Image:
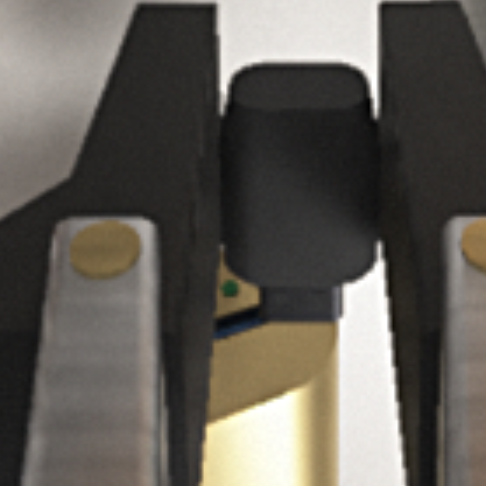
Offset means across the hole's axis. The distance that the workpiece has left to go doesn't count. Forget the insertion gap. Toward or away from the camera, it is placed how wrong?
Too much toward the camera
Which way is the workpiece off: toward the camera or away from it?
Toward the camera, 5.6 mm.
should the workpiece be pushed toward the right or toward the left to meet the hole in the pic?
toward the left
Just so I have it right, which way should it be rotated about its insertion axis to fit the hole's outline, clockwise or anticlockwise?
Anticlockwise
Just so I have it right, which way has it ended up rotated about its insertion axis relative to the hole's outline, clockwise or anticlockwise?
Clockwise
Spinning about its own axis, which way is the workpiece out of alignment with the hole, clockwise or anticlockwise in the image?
It's out clockwise.
